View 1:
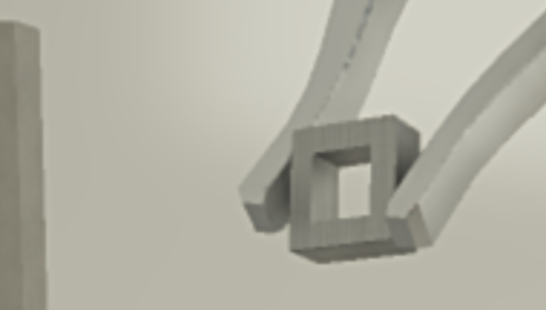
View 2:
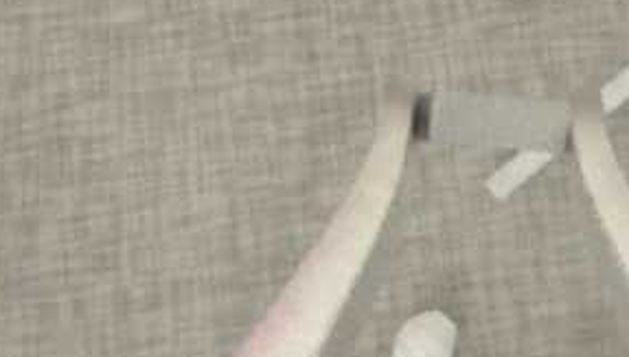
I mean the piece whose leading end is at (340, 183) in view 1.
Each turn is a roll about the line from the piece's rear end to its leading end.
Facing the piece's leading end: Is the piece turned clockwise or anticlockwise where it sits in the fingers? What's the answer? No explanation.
anticlockwise

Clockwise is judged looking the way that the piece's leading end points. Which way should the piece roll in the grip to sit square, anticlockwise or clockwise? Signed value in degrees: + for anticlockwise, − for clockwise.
+9
